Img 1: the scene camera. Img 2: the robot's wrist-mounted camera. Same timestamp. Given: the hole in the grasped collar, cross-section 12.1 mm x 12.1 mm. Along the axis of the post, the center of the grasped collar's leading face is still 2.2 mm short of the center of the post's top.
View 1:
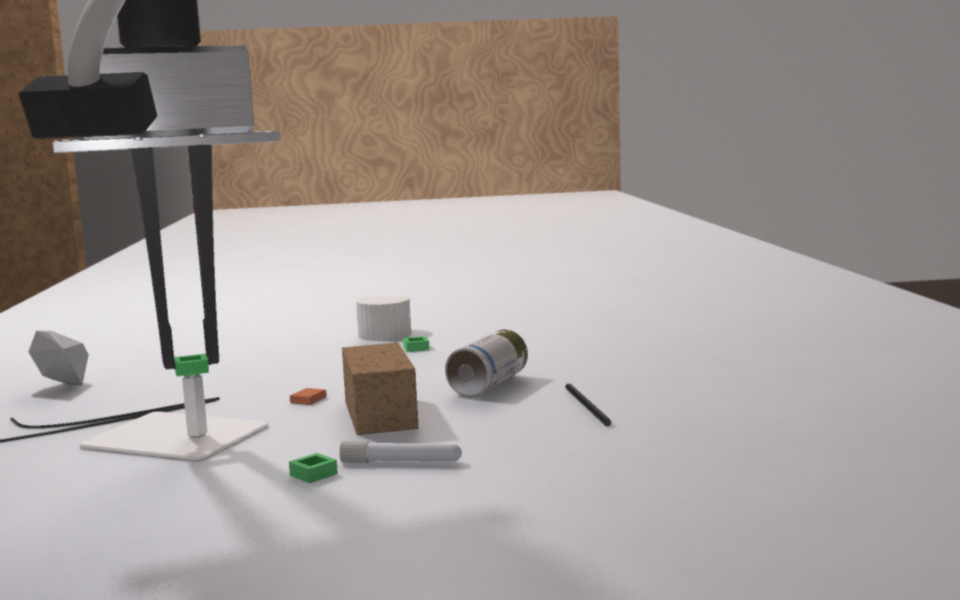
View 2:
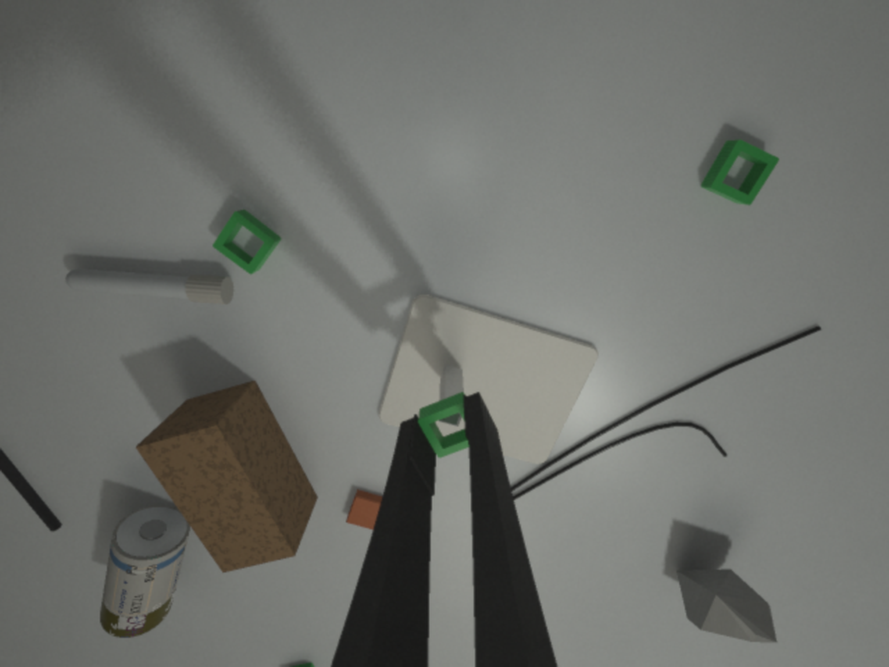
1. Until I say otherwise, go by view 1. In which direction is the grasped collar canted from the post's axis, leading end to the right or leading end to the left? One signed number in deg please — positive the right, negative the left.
0
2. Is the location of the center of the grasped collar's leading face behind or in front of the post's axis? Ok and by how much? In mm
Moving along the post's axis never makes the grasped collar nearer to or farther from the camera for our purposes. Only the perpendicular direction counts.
In front, 0.8 mm
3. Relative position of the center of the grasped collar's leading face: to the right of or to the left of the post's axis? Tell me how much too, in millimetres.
Left, 0.1 mm
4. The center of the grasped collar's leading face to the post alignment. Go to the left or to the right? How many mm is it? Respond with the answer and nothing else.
Right, 0.1 mm
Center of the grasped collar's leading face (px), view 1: (191, 371)
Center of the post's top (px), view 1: (192, 374)
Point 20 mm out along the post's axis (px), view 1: (188, 341)
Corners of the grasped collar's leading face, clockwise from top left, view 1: (174, 369), (206, 366), (209, 373), (176, 377)
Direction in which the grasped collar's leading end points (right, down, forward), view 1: [0.04, 0.98, 0.18]
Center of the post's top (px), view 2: (451, 417)
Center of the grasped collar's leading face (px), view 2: (451, 419)
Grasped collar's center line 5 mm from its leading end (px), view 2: (451, 426)
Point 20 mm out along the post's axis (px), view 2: (451, 450)
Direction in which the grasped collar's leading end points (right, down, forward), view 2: [0.00, -0.37, 0.93]
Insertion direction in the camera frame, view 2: [0.00, -0.37, 0.93]
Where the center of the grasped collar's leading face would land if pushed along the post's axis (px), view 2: (450, 415)
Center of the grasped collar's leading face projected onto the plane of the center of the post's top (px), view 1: (191, 375)
